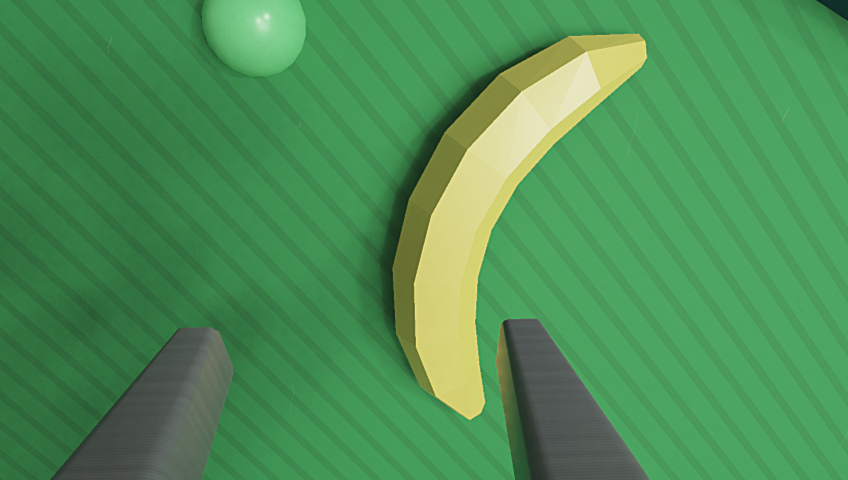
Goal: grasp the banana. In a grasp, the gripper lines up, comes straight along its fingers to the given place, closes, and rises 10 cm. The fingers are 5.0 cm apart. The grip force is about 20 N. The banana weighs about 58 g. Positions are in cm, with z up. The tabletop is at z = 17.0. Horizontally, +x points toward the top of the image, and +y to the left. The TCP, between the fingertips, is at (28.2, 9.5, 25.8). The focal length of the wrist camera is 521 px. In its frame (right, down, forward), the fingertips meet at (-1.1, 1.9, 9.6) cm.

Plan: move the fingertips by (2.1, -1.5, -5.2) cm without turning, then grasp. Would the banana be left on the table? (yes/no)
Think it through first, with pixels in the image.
Open fingertips: (339, 186) and (524, 182)
Their height above the table: 3.6 cm
Way in: clear.
Between the pads: nothing. They close 0.9 cm short of it.
Answer: yes

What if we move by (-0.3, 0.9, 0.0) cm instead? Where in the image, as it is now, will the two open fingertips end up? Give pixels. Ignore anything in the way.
(177, 364) and (448, 357)

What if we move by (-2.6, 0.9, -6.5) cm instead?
(277, 327) and (435, 323)

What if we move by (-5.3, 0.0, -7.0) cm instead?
(312, 392) and (459, 388)

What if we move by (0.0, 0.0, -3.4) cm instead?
(273, 283) and (476, 278)

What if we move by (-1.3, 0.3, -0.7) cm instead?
(227, 393) and (474, 385)

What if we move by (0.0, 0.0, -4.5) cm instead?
(284, 268) and (471, 264)

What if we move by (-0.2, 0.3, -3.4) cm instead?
(263, 290) and (465, 285)
